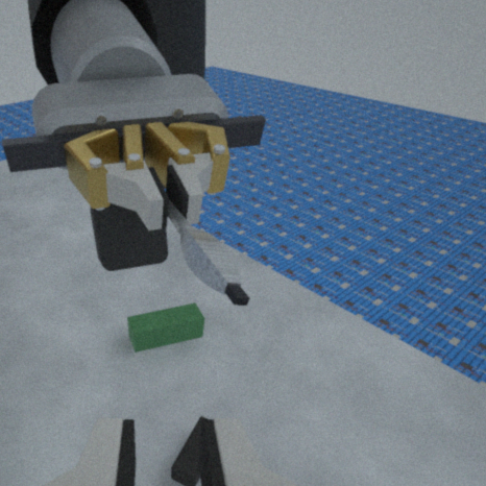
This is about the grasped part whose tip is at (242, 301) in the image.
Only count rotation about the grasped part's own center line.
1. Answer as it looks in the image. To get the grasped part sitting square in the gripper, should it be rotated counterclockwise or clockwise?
counterclockwise
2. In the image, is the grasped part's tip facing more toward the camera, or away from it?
toward
